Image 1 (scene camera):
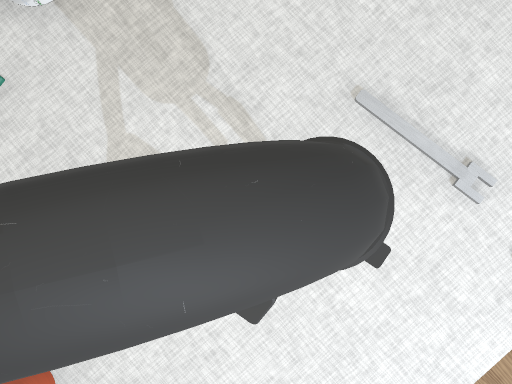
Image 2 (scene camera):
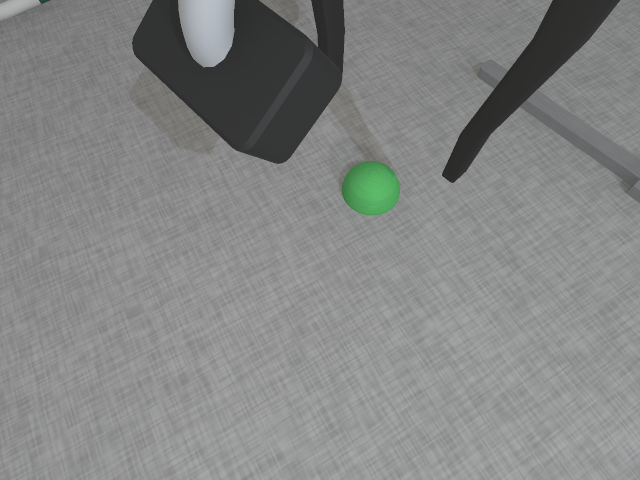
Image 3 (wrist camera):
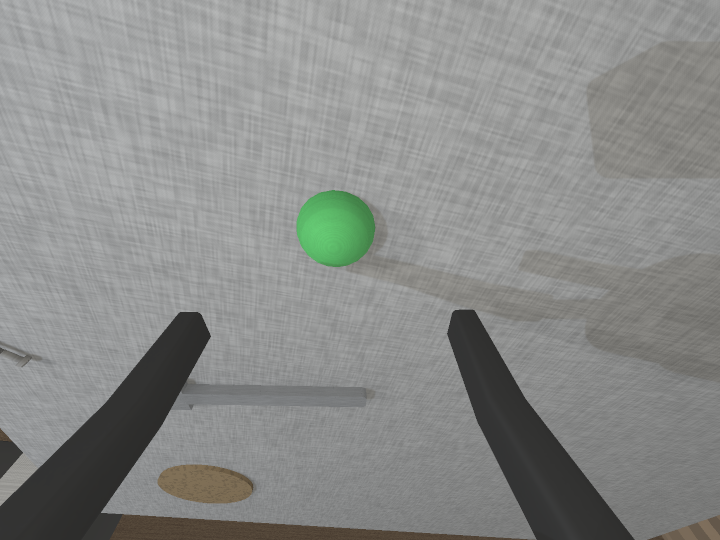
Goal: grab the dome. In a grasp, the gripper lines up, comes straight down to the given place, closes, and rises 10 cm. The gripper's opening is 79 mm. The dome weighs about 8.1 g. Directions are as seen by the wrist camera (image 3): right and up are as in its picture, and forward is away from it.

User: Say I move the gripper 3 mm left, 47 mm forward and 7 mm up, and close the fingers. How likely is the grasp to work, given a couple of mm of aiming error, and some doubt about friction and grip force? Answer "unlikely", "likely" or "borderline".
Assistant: unlikely
